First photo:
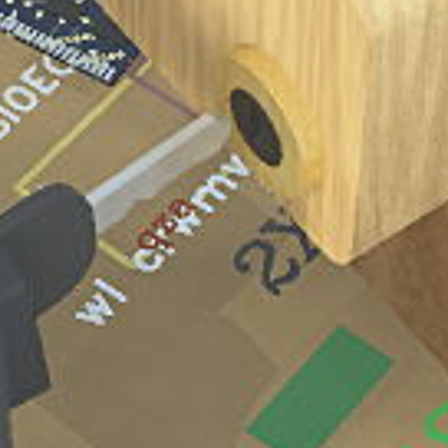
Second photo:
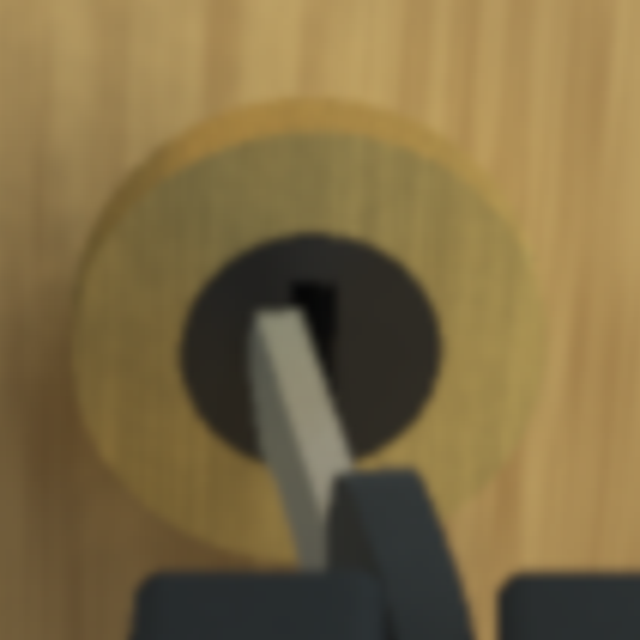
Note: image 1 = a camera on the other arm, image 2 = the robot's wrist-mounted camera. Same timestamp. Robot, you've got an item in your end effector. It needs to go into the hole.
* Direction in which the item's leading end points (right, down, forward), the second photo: [-0.18, -0.51, 0.84]
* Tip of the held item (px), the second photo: (270, 357)
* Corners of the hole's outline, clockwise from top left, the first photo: (251, 105), (261, 116), (260, 149), (250, 138)
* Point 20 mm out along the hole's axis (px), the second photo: (335, 550)
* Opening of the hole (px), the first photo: (256, 127)
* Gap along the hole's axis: 4 mm

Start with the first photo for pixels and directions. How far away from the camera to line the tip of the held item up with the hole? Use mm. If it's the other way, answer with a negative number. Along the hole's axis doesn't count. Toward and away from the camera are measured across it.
0
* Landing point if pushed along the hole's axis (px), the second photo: (267, 322)
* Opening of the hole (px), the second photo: (311, 353)

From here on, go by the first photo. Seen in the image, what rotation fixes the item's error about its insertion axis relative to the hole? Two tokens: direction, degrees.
clockwise 4

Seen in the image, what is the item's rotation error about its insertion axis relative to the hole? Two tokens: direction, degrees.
anticlockwise 4
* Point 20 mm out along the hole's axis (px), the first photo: (149, 190)
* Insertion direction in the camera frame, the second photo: [-0.09, -0.53, 0.84]
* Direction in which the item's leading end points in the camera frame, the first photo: [0.74, -0.56, 0.38]
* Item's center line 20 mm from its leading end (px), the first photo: (126, 192)

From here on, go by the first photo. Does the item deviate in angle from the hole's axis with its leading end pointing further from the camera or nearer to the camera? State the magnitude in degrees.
4 deg further

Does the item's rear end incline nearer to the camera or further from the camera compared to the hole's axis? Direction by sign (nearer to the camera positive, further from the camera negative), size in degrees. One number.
4
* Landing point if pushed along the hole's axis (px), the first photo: (247, 110)

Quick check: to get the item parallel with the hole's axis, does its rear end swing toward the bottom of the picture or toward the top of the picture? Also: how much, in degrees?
4 deg up

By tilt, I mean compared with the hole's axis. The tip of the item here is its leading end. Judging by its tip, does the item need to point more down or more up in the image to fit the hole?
down
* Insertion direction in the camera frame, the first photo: [0.80, -0.51, 0.32]
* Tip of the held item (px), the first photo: (226, 122)

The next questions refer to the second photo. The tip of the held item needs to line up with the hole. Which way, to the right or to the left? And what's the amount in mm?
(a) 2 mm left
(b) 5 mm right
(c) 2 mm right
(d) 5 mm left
c

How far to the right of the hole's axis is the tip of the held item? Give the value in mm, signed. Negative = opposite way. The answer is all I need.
-2

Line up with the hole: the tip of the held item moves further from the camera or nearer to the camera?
Further
